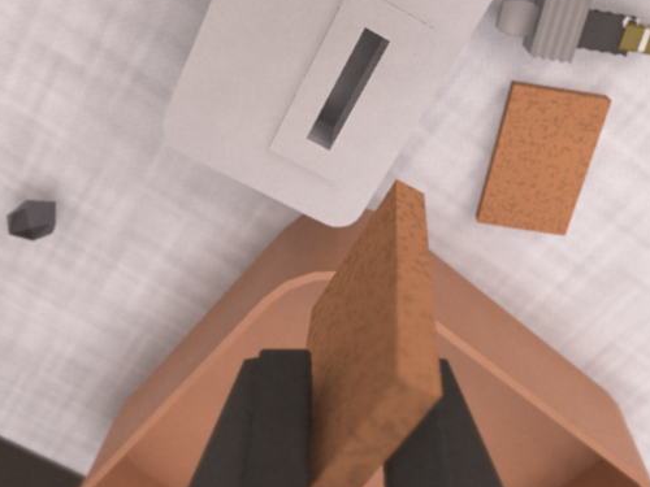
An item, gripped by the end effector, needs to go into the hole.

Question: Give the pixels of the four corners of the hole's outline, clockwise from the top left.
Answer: (365, 27), (390, 41), (329, 150), (306, 138)

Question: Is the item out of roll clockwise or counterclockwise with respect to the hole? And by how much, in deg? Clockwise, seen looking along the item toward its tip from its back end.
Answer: Clockwise, 1°

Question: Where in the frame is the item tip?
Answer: (365, 253)

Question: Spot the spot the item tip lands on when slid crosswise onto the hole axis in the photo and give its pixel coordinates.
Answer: (327, 199)

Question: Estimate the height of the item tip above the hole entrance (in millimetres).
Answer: 59.8 mm

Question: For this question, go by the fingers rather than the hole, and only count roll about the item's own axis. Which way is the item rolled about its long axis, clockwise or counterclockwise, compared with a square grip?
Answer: Clockwise

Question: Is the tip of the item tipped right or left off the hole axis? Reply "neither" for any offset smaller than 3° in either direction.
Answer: neither

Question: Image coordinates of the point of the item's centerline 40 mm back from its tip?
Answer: (351, 443)

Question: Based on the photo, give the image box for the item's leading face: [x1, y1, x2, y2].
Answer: [312, 178, 424, 319]

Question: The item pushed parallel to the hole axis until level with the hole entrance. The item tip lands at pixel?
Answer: (371, 131)

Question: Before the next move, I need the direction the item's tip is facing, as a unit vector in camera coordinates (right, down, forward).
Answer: [0.06, -0.52, 0.85]

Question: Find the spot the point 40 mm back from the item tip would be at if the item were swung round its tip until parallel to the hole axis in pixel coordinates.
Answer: (355, 433)

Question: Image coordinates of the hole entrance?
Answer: (346, 91)

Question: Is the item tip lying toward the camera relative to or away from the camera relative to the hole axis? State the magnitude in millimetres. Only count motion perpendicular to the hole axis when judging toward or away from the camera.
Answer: Away, 8.8 mm

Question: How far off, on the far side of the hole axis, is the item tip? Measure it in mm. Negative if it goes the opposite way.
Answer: 8.8

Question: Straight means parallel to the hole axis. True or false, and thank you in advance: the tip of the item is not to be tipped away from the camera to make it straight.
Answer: False
